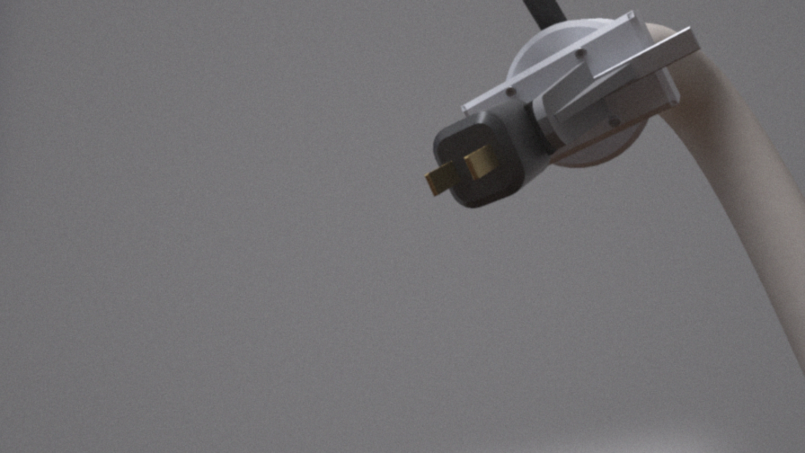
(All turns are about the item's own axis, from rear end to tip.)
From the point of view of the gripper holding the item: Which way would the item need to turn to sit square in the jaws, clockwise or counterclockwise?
Clockwise

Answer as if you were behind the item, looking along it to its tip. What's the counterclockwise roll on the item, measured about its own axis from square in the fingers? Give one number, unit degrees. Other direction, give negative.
+3

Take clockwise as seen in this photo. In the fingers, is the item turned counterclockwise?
No
